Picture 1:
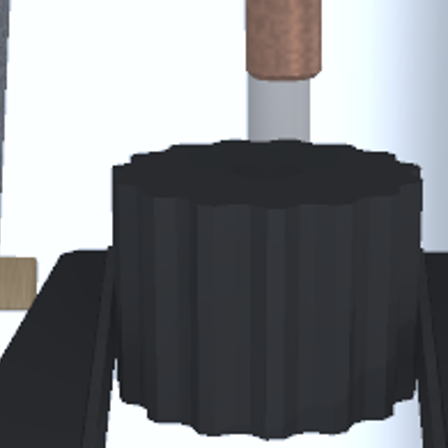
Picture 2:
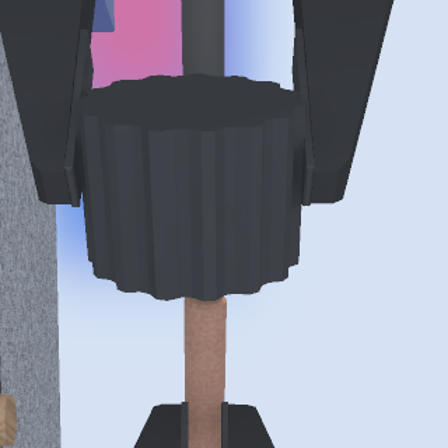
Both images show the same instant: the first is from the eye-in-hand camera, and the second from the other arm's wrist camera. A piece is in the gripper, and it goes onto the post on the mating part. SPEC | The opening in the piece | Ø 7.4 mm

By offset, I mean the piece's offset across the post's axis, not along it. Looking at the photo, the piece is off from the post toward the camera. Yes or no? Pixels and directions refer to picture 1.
No
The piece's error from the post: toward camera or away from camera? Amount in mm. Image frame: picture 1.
Away from camera, 8.9 mm.
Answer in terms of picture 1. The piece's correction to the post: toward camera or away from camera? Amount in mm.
Toward camera, 8.9 mm.
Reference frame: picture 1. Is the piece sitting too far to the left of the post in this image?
Yes
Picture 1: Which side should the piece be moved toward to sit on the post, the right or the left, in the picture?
right
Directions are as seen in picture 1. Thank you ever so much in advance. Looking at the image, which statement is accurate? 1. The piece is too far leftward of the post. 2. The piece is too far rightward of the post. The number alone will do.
1
